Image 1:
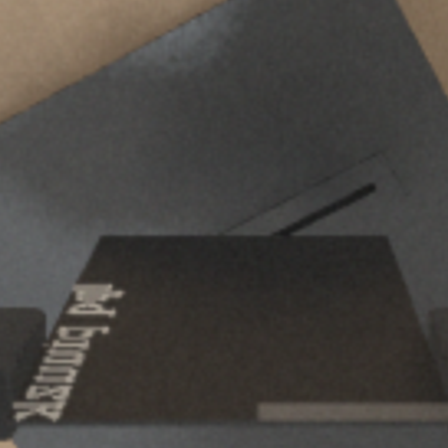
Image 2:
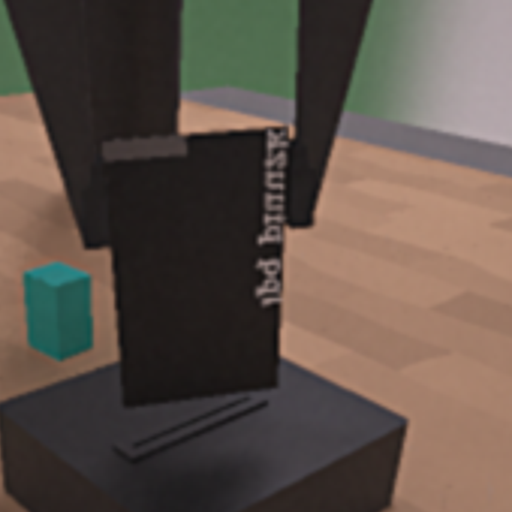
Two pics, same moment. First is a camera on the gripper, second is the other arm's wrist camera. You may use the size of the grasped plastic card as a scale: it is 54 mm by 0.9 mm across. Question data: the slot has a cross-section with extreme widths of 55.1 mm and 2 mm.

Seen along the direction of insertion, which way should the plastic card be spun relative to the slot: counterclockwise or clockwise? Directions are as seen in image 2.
It should be spun counterclockwise.
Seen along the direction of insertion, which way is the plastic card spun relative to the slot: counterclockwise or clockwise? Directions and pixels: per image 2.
It's spun clockwise.
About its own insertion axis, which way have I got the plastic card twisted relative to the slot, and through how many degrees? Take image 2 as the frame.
Clockwise, through 28.7 degrees.
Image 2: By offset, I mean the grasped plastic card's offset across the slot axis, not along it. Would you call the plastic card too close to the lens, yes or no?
Yes
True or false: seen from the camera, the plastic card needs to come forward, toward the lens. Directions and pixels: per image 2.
False
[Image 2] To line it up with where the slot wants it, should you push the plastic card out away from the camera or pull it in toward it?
Push out
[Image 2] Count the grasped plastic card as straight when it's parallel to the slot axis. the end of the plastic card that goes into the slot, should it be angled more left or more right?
left
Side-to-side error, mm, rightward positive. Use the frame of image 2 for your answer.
2.1 mm
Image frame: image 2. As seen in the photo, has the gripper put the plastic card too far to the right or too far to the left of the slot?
It has put it too far to the right.
